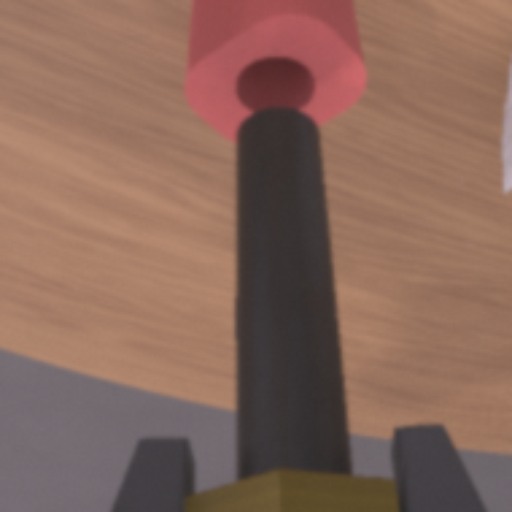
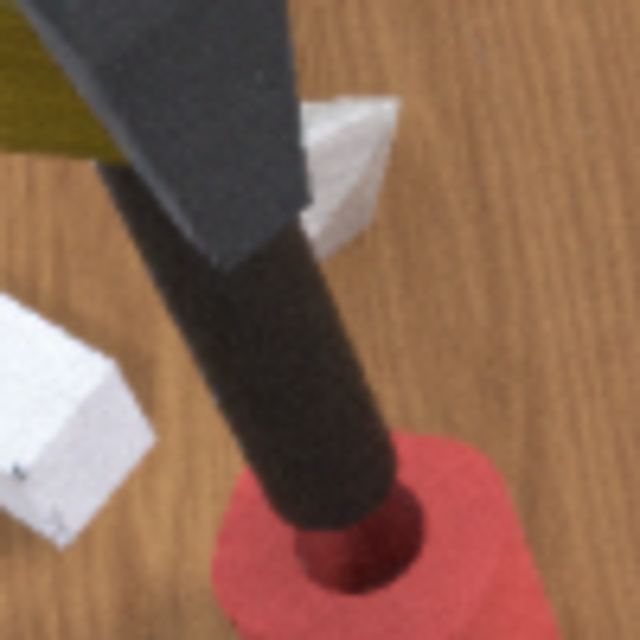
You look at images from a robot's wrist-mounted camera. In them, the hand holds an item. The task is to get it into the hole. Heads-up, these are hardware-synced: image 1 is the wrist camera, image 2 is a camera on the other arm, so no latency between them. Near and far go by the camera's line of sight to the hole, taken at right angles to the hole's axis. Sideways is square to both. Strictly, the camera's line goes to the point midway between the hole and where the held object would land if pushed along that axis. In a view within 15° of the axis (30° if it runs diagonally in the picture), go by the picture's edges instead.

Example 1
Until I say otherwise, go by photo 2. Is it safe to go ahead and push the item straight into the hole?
Yes. It's lined up and straight, so slide it straight in.
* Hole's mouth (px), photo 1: (275, 87)
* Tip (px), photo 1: (278, 137)
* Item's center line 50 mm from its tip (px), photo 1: (290, 386)
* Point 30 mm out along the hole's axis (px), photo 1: (280, 207)
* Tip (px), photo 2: (330, 470)
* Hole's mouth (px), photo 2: (360, 534)
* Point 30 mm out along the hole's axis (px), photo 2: (290, 387)
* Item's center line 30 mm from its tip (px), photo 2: (254, 309)
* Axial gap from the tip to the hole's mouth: 13.6 mm
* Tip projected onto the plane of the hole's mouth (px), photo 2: (360, 533)
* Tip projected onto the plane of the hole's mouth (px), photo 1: (275, 87)
